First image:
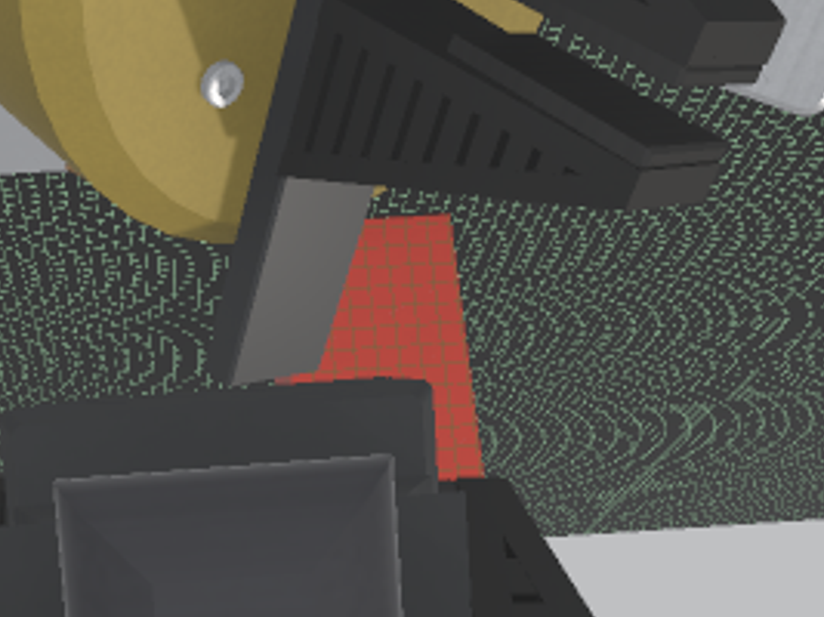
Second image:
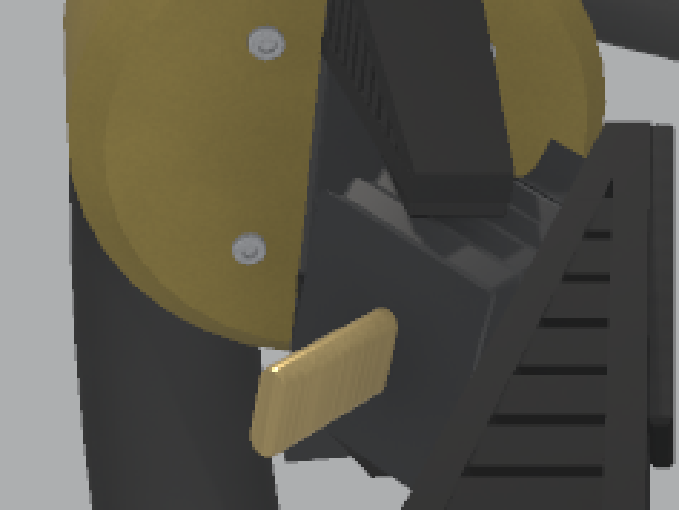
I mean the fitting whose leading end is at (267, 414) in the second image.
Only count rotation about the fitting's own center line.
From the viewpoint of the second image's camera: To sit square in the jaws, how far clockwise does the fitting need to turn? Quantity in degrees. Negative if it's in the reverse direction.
-4

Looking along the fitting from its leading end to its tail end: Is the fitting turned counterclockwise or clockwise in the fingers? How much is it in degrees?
4 deg clockwise

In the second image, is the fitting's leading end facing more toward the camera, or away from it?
Toward

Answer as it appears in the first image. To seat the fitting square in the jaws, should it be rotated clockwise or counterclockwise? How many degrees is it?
4 deg clockwise
